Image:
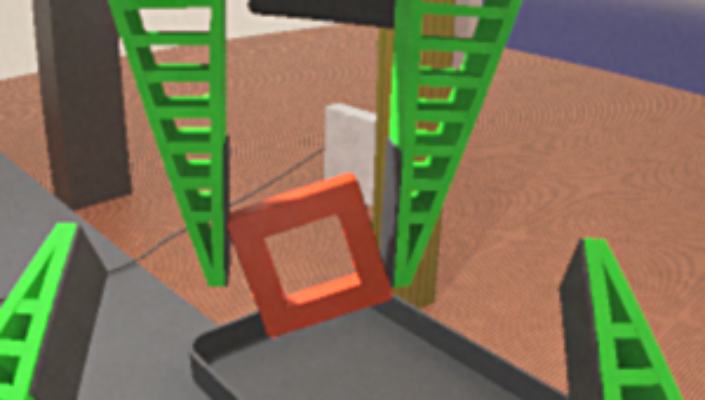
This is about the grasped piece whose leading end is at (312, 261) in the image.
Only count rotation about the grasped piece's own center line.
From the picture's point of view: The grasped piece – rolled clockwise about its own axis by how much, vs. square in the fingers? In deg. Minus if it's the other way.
-19

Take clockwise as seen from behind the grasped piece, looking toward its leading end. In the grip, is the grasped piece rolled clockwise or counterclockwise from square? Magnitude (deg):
clockwise, 19°

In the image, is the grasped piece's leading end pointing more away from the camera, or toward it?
toward
